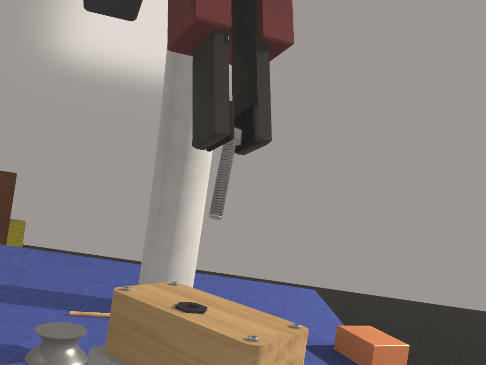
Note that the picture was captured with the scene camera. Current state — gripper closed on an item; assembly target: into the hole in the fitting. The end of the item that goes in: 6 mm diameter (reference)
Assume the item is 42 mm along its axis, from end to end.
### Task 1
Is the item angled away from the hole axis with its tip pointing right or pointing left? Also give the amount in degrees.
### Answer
Left, 3°

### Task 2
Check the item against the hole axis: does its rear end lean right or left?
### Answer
Right

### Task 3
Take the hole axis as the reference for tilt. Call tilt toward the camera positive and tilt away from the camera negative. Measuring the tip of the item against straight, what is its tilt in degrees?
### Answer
+21°

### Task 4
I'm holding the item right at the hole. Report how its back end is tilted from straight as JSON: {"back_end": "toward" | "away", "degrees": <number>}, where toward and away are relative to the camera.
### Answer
{"back_end": "away", "degrees": 21}
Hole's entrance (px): (191, 306)
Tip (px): (215, 217)
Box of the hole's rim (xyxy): [183, 303, 199, 308]
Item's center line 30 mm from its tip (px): (227, 154)
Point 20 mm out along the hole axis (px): (198, 259)
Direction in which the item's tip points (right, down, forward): [-0.16, 0.92, -0.36]
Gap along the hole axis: 38.5 mm
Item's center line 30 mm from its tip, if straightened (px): (225, 147)
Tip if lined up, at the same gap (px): (205, 216)
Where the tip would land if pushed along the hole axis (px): (201, 307)
